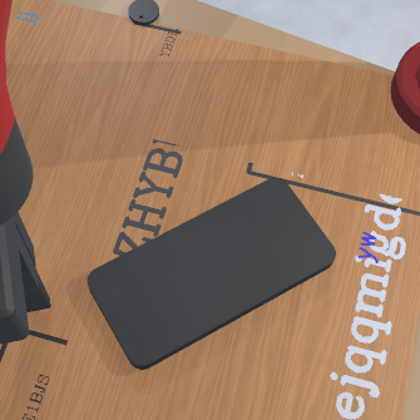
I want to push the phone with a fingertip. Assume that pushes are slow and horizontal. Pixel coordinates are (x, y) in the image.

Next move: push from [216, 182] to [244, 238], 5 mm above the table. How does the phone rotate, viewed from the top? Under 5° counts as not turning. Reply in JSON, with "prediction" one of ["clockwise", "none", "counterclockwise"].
{"prediction": "clockwise"}
